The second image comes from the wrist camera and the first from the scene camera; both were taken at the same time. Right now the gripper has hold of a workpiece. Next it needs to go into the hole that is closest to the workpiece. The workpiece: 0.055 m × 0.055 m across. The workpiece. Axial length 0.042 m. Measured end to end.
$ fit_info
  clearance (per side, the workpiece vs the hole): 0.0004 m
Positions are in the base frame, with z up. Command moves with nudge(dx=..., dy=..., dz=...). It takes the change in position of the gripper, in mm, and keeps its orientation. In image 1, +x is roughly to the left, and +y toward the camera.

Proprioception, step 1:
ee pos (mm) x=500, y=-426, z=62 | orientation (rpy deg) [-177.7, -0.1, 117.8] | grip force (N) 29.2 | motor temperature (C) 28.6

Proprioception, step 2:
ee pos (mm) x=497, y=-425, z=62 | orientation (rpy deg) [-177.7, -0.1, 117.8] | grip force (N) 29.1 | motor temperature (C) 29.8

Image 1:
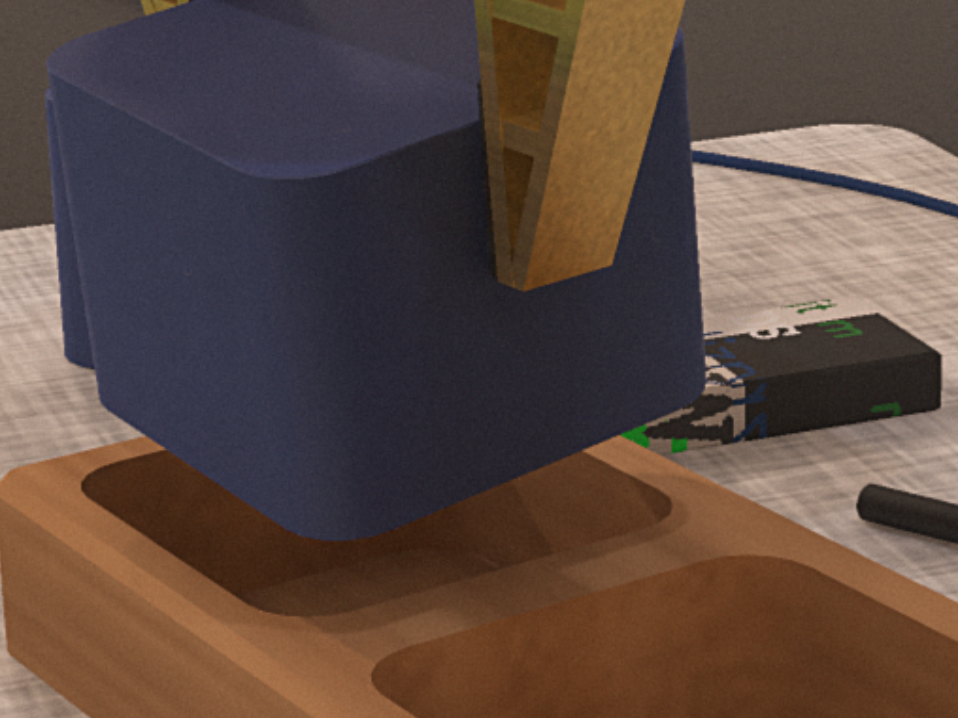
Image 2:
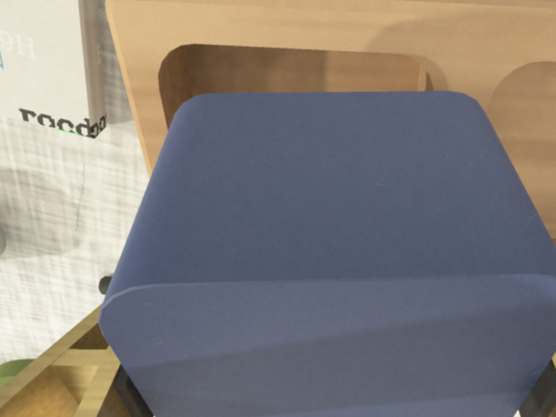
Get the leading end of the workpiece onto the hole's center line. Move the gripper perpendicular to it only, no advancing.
nudge(dx=3, dy=-8, dz=0)

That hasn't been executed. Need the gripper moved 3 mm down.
nudge(dx=0, dy=0, dz=-3)

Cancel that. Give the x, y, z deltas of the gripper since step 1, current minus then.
x=-3, y=1, z=0
